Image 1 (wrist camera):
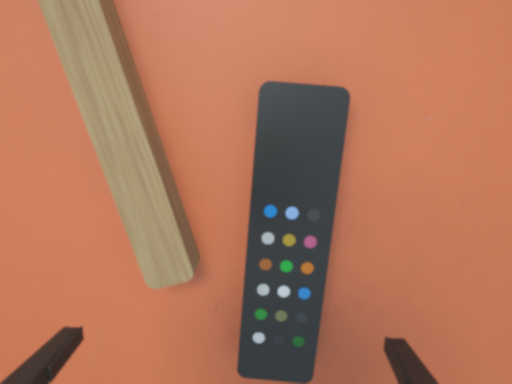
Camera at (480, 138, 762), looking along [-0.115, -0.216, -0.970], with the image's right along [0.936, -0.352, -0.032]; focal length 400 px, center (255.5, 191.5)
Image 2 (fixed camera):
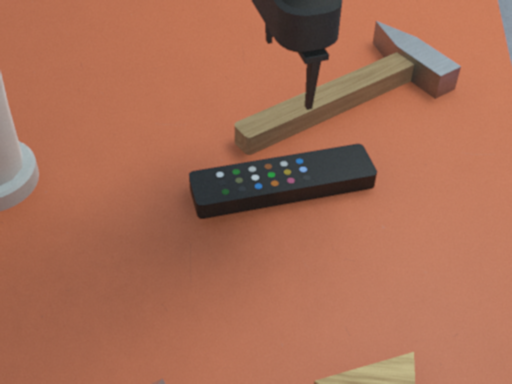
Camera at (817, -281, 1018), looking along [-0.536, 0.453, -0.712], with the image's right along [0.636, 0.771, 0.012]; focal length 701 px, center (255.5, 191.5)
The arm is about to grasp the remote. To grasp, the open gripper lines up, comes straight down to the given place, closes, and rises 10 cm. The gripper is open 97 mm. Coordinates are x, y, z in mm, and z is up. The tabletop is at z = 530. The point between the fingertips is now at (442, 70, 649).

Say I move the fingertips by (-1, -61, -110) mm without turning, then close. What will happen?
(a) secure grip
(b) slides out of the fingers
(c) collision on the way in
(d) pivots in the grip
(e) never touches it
a
